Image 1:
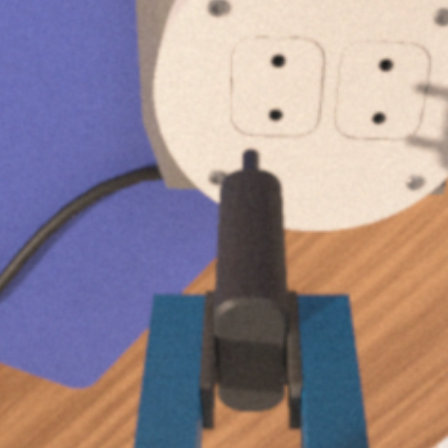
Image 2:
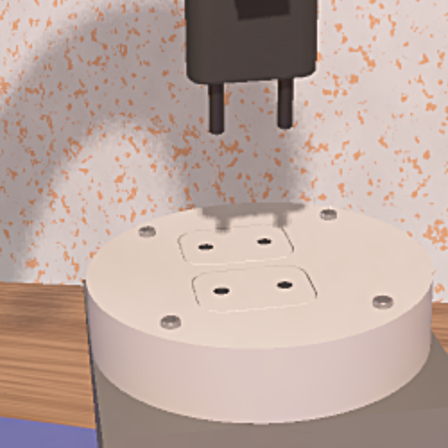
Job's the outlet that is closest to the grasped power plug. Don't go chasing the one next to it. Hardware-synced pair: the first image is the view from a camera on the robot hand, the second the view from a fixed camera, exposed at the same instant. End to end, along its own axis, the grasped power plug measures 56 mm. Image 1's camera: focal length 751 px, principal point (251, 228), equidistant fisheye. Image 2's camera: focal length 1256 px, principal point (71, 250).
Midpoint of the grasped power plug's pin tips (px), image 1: (250, 185)
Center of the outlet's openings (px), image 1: (277, 88)
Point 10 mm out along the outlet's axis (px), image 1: (278, 104)
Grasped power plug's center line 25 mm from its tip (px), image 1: (251, 254)
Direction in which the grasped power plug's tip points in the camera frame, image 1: [0.00, -0.65, 0.76]
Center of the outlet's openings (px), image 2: (253, 288)
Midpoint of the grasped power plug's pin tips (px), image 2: (250, 130)
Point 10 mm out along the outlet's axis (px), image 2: (252, 257)
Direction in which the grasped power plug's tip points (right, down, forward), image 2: [0.06, 0.91, 0.40]
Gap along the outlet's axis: 52 mm
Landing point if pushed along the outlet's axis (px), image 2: (255, 300)
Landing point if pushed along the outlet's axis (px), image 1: (251, 85)

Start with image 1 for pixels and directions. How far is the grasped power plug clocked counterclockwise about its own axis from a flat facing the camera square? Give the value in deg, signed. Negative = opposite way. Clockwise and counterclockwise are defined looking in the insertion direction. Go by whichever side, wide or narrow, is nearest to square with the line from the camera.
0

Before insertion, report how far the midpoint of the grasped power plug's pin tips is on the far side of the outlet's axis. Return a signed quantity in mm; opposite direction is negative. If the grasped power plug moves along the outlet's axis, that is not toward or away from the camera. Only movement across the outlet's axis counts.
-1

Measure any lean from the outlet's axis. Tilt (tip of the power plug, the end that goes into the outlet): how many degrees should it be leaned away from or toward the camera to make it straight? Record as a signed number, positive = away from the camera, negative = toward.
2°

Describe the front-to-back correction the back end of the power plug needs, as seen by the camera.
Leaning toward the camera

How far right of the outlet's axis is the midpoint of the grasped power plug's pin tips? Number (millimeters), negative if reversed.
-8

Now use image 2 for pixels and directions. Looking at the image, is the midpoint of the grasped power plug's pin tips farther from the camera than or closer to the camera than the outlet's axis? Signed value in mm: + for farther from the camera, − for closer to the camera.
-8

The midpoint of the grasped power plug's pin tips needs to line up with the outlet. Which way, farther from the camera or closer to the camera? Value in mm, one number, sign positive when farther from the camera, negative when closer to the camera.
+8
